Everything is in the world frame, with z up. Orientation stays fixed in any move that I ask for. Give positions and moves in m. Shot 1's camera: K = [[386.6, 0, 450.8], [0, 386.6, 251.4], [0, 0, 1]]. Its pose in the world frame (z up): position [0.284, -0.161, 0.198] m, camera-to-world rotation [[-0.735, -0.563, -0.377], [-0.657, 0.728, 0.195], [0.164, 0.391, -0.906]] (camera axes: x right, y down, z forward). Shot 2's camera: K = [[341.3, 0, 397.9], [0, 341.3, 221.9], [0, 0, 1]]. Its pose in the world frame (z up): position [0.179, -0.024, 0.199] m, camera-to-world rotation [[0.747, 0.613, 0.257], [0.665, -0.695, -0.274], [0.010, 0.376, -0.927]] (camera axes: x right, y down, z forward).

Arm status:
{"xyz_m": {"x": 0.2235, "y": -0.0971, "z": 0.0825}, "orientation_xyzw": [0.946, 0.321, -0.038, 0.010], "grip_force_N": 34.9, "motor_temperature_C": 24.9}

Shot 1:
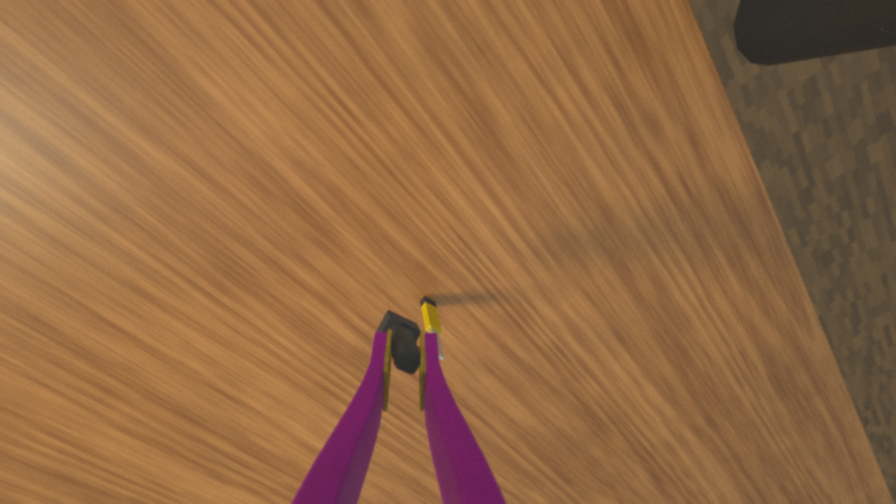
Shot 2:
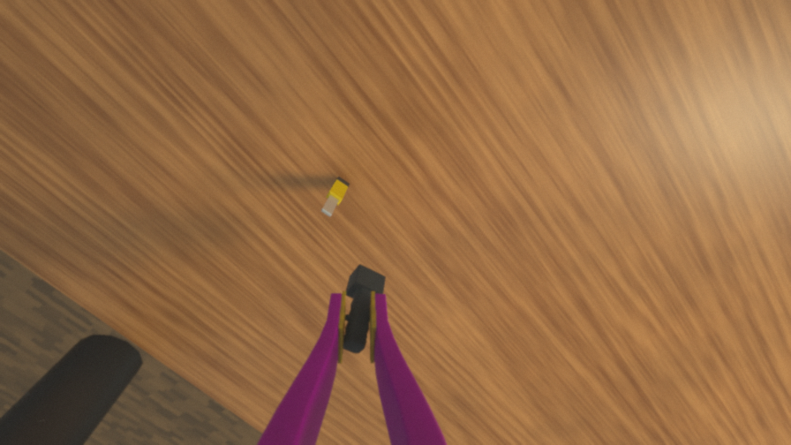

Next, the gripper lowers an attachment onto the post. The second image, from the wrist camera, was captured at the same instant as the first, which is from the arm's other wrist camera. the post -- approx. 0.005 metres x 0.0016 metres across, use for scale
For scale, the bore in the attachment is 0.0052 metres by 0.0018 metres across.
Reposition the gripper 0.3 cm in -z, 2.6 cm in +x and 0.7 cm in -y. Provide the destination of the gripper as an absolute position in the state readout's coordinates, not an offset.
{"x": 0.2495, "y": -0.1041, "z": 0.0795}
